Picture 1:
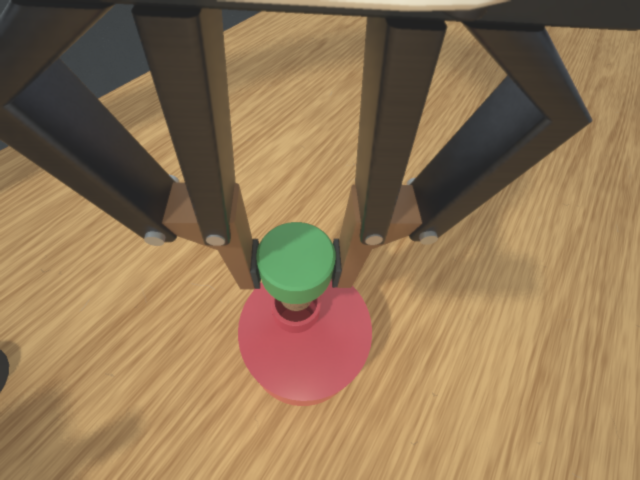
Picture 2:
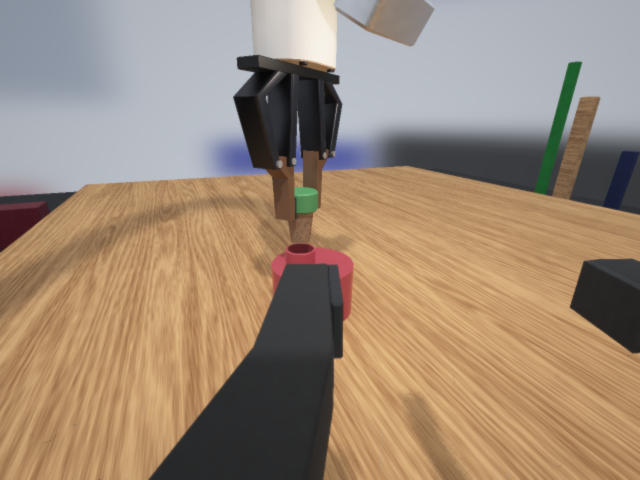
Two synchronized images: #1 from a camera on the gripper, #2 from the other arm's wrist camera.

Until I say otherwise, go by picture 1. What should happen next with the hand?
It's lined up and straight, so guide it straight in.
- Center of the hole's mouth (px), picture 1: (296, 300)
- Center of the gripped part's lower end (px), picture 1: (296, 294)
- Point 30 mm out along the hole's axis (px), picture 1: (296, 273)
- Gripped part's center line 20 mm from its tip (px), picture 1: (296, 276)
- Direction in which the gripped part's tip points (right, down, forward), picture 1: [-0.06, 0.52, 0.85]
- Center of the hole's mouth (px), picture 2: (300, 248)
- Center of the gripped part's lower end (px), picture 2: (300, 239)
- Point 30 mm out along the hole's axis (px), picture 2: (300, 211)
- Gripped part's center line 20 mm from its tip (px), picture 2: (300, 215)
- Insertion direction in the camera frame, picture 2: [-0.01, 0.93, 0.36]
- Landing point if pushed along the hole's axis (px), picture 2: (300, 248)
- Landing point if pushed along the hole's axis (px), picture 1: (296, 300)
